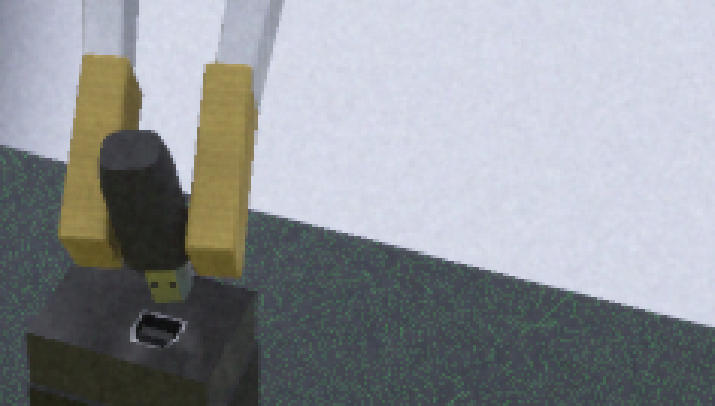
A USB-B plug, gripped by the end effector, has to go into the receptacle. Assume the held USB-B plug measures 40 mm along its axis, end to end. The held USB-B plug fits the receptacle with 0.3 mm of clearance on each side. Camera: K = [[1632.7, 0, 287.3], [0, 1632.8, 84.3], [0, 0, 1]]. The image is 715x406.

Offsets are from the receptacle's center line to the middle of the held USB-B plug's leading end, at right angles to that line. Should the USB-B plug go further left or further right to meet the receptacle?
left
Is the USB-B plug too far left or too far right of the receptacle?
right
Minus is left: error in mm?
3.3 mm
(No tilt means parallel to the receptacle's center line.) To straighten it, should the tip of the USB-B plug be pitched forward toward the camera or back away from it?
The tip should be pitched forward toward the camera.
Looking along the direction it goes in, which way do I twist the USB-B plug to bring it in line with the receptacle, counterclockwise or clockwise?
Twist it 14° clockwise.
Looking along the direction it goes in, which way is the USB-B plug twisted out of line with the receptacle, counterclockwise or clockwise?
It's twisted 14° counterclockwise out of line.
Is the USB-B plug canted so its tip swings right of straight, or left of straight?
Right
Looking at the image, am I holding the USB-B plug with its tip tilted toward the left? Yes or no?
No
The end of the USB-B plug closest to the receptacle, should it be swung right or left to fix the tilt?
It should be swung left.
